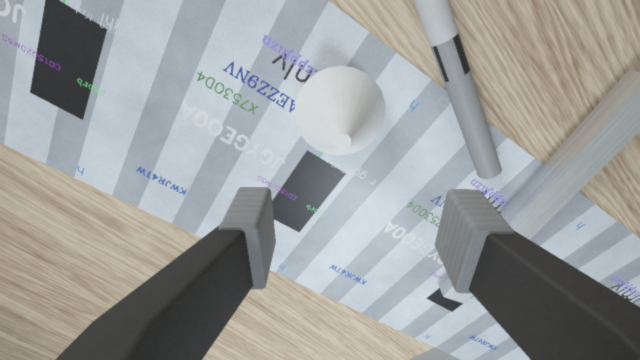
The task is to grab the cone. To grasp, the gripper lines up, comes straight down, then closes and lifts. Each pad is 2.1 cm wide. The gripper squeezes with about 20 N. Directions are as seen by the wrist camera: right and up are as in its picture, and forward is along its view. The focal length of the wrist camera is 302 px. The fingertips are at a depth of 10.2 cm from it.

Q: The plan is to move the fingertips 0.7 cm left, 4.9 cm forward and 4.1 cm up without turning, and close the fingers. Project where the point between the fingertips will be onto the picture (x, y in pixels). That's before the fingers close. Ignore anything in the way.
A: (331, 123)

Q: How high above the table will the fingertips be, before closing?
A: 5.8 cm

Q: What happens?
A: The fingers miss it, and close on air.

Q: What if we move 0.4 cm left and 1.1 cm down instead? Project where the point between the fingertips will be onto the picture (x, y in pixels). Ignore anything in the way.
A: (345, 251)

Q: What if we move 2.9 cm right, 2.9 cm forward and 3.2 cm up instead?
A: (415, 135)
